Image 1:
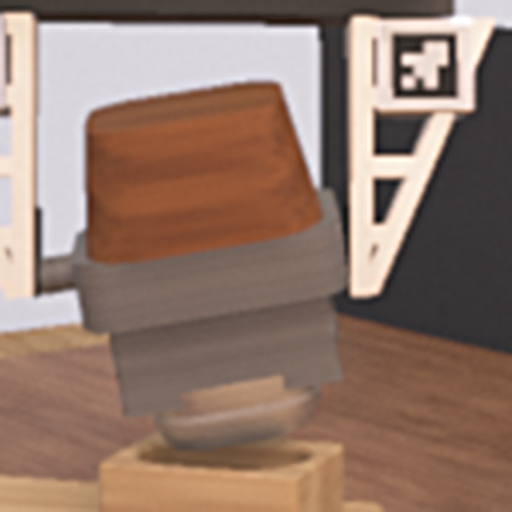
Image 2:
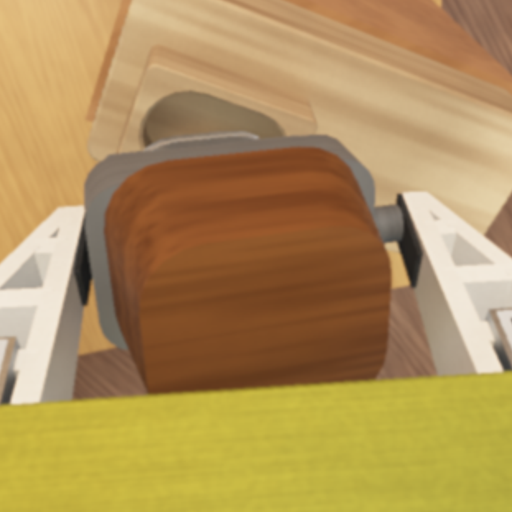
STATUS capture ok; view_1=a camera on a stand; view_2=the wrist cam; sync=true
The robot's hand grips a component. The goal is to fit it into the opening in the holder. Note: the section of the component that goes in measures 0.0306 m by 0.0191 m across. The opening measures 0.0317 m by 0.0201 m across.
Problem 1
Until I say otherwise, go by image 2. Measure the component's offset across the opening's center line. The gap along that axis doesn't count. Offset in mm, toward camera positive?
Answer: -4 mm
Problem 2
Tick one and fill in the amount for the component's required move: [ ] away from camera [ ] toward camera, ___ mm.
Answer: Toward camera, 4 mm
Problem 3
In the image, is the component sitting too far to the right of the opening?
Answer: No
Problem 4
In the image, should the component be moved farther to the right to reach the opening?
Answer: Yes
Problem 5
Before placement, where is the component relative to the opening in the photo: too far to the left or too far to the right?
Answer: It's too far to the left.
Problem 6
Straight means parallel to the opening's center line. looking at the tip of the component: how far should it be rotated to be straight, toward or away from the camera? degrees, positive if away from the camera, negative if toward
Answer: -6°
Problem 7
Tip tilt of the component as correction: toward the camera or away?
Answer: As correction, the tip should be tilted 6° toward the camera.
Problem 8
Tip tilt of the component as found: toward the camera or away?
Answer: As found, the tip is tilted 6° away from the camera.
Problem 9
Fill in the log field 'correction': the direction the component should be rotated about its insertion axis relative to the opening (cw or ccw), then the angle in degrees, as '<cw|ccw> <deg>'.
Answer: cw 23
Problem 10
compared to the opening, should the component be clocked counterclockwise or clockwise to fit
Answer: clockwise
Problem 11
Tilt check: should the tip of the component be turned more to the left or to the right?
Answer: right
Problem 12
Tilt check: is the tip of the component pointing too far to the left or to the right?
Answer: left
